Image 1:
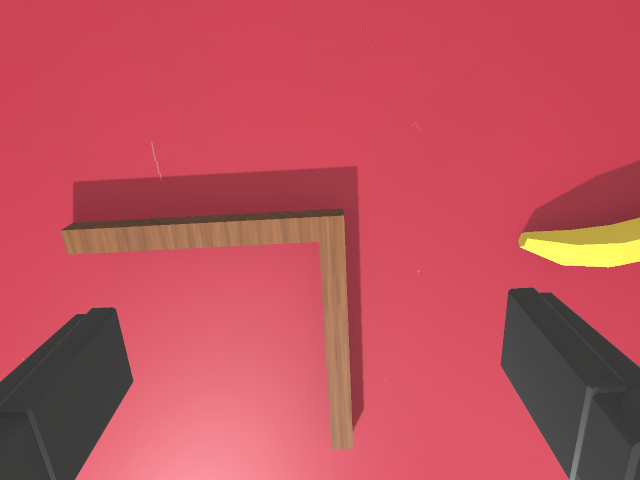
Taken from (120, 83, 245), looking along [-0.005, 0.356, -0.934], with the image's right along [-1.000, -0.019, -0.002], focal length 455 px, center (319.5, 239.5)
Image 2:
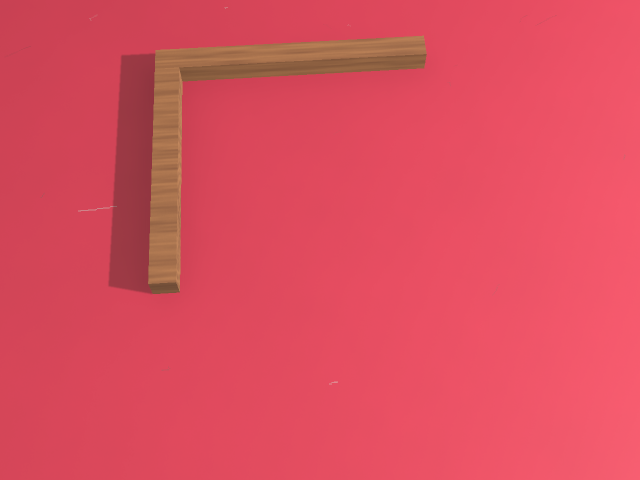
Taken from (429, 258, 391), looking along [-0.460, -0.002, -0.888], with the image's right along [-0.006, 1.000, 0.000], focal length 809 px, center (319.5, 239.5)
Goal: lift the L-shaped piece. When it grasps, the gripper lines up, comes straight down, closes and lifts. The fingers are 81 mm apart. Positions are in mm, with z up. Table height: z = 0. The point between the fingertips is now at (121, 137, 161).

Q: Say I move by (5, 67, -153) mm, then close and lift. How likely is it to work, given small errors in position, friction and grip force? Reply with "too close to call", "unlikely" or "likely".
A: likely

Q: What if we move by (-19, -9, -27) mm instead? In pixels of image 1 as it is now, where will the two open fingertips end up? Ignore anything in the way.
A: (235, 257) and (544, 242)

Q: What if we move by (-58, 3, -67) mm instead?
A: (365, 249) and (595, 237)

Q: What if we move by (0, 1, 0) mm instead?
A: (126, 348) and (502, 331)

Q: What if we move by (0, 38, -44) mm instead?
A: (193, 365) and (435, 355)

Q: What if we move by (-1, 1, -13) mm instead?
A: (150, 320) and (485, 305)

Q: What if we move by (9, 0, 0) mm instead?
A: (84, 343) and (461, 326)
